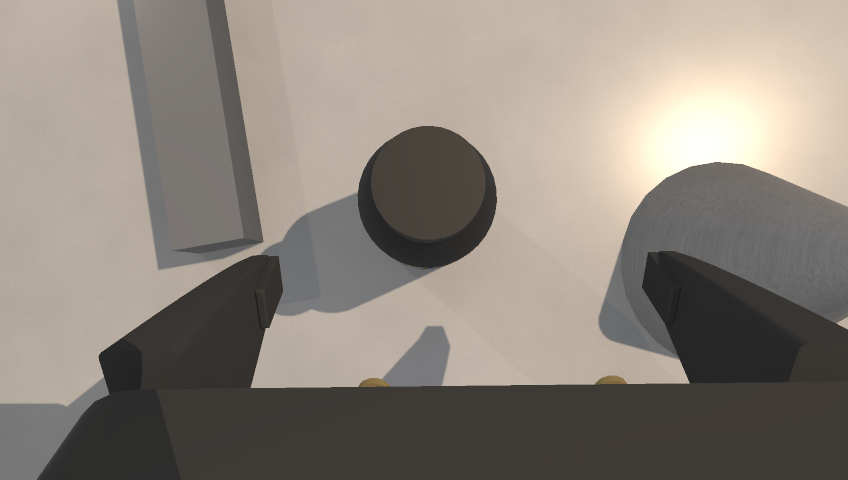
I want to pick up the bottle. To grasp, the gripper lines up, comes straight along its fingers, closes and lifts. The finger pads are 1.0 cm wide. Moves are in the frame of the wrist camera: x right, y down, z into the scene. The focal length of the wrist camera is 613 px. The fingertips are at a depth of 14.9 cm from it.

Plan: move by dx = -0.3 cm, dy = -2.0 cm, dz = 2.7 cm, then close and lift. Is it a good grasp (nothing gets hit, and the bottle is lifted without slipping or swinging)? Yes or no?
Yes
